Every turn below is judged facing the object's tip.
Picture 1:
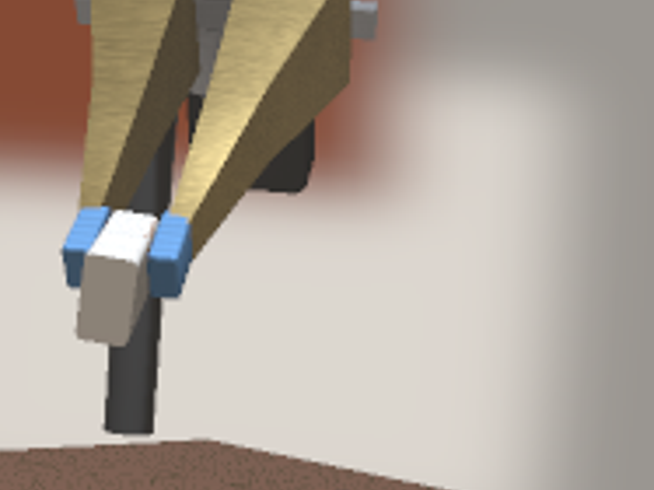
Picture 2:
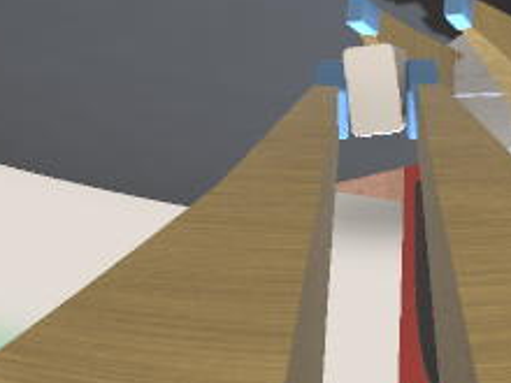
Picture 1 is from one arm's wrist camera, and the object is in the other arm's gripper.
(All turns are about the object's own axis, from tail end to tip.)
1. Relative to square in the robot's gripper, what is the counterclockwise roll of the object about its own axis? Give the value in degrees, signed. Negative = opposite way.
-6.5

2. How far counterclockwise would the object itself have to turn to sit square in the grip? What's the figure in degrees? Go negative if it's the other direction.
6.5
